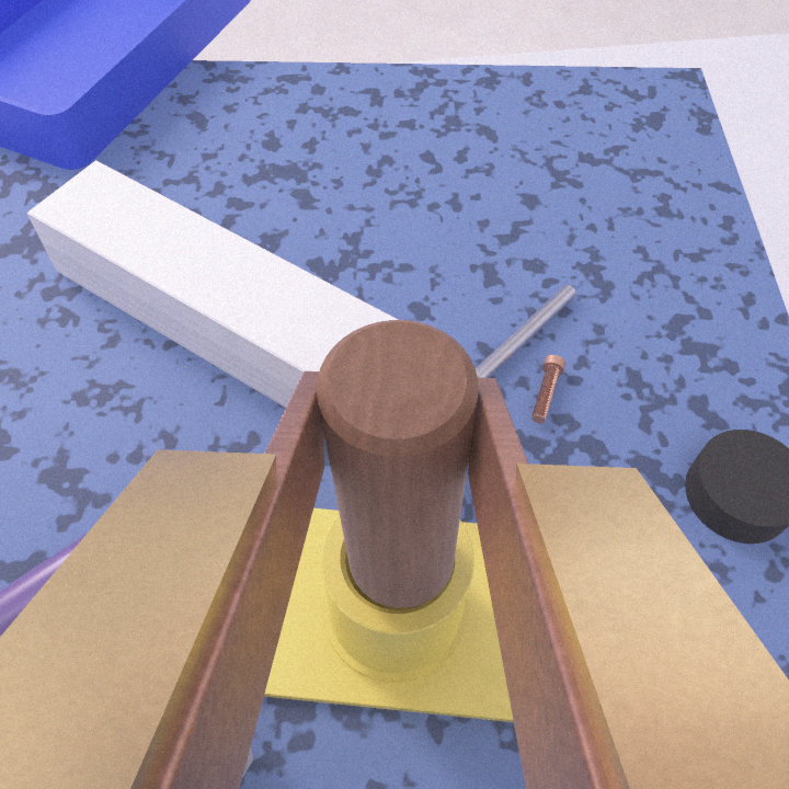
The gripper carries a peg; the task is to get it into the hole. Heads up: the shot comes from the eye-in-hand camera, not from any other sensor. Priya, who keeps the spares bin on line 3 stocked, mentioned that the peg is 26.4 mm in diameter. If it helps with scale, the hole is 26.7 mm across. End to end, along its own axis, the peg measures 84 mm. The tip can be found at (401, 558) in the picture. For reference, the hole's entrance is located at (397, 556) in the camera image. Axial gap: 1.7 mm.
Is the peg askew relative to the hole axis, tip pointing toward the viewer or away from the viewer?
away

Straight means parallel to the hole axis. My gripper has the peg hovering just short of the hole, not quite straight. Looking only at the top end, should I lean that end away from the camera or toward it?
Away from the camera.

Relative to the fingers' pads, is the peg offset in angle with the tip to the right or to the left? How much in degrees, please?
2 deg right

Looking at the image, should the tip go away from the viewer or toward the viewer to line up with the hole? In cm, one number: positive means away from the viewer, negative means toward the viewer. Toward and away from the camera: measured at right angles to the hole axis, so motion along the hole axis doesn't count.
0.10

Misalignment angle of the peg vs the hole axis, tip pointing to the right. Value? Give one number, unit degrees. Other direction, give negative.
2

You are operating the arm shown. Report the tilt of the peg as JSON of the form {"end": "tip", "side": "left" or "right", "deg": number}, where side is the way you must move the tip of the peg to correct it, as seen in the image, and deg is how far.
{"end": "tip", "side": "left", "deg": 2}
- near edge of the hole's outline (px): (394, 608)
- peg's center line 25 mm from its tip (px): (400, 519)
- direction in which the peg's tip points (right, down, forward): [0.02, 0.53, 0.85]
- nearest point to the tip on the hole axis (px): (397, 554)
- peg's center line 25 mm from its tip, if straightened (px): (404, 516)
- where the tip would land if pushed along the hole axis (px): (401, 560)
